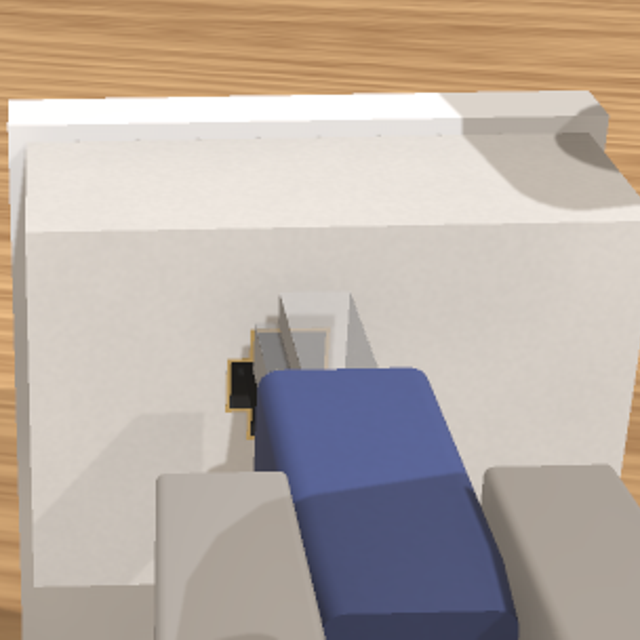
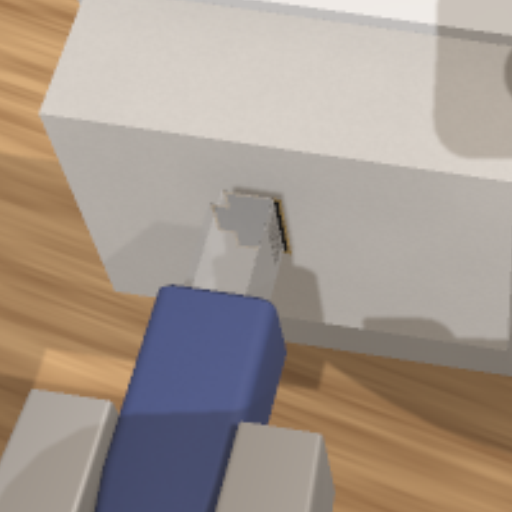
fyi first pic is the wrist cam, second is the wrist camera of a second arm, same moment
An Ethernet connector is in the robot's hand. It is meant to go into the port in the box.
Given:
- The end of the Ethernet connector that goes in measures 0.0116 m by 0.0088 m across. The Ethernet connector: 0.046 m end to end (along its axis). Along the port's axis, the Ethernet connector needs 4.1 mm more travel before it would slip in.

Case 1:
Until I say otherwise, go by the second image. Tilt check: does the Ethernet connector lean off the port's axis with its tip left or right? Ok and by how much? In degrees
0.0 deg

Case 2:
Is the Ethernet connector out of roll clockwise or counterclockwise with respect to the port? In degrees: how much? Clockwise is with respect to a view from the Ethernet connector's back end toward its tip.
0.0 deg

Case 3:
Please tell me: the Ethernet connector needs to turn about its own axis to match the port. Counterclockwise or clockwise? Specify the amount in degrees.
0.0 deg

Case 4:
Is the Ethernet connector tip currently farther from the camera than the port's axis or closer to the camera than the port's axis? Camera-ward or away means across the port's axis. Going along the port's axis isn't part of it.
closer

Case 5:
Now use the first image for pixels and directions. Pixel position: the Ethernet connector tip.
[311, 344]

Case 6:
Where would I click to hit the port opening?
[287, 384]

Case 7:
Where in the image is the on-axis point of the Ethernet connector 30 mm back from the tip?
[371, 543]

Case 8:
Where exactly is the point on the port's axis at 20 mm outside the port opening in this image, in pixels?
[320, 507]

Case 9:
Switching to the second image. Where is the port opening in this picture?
[258, 223]

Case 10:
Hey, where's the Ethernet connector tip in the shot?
[253, 219]

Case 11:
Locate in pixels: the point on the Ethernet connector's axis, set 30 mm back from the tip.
[194, 425]

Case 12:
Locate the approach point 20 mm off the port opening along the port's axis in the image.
[221, 351]

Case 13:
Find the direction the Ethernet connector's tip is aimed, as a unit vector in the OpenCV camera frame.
[0.16, -0.89, 0.43]

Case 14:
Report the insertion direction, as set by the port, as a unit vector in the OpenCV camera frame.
[0.16, -0.89, 0.43]

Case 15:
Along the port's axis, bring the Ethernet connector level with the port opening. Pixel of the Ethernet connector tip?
[261, 193]

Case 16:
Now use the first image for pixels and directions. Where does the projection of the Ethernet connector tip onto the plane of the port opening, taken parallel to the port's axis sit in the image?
[304, 322]
